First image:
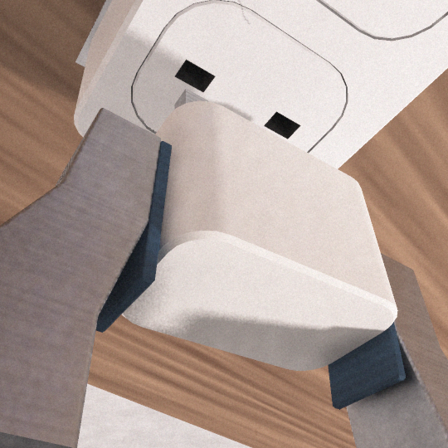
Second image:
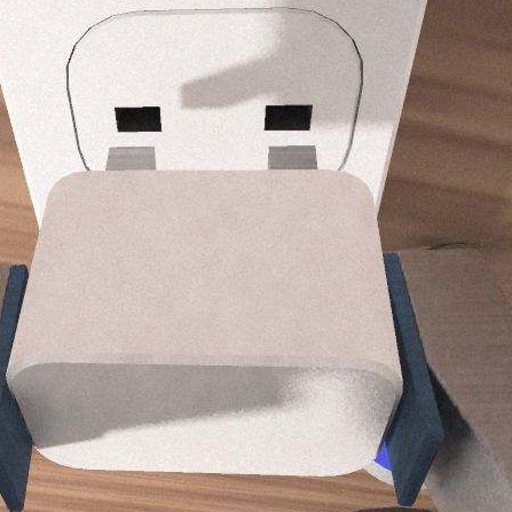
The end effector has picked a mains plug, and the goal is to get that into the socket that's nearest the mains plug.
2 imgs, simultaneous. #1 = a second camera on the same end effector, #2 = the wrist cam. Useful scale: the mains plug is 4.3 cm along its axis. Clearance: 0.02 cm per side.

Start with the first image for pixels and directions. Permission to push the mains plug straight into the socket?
Yes. It's lined up and straight, so push it straight in.

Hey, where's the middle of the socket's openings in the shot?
(240, 102)

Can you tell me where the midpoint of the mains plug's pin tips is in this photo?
(242, 128)

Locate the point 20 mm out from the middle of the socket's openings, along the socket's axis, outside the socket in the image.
(247, 168)

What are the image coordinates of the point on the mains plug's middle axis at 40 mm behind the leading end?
(260, 297)

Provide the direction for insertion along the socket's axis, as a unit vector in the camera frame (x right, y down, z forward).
[-0.05, -0.78, 0.63]

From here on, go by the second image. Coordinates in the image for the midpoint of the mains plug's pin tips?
(211, 155)

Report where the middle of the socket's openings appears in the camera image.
(212, 118)

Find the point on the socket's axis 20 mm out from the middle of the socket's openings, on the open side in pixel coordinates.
(209, 212)

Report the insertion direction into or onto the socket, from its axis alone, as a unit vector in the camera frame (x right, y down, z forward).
[0.06, -0.79, 0.61]

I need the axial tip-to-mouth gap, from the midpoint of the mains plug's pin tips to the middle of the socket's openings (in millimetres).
9 mm

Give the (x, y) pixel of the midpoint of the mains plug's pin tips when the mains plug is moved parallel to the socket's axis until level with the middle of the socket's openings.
(212, 118)

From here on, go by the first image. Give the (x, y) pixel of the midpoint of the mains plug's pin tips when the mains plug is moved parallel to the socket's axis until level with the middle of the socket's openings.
(240, 102)

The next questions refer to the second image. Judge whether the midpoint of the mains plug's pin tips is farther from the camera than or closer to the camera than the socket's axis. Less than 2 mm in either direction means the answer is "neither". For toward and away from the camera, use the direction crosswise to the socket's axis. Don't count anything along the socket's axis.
neither

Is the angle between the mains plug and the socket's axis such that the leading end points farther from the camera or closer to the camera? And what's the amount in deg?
0 deg
